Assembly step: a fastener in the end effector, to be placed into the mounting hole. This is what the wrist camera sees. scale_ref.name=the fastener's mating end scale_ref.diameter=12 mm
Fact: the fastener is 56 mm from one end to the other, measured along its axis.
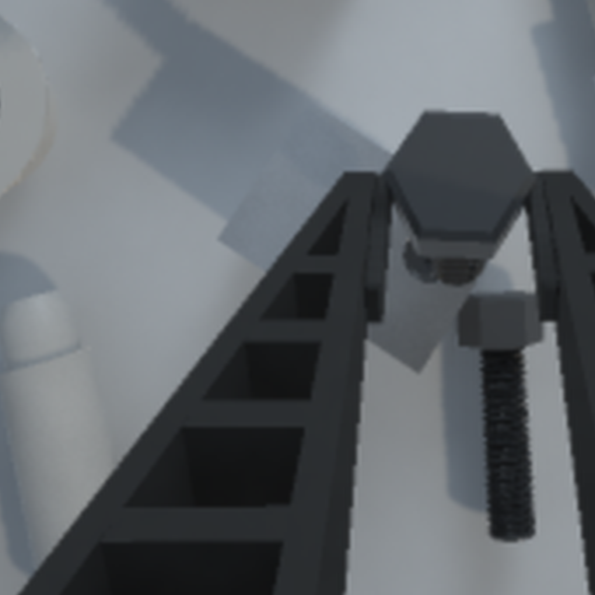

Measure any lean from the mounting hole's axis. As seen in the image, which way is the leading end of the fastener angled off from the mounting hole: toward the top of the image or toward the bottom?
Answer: bottom

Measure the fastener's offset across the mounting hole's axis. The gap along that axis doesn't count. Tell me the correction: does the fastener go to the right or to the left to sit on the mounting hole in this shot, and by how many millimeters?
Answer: To the left, 5 millimeters

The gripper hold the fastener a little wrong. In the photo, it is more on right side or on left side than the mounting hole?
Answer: Right side
